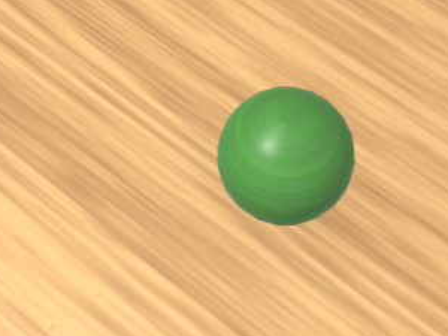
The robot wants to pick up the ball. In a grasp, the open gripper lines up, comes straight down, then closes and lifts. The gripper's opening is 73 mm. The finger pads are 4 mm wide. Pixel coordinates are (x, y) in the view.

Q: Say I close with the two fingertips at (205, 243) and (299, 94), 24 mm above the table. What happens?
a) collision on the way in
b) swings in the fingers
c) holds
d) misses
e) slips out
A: c
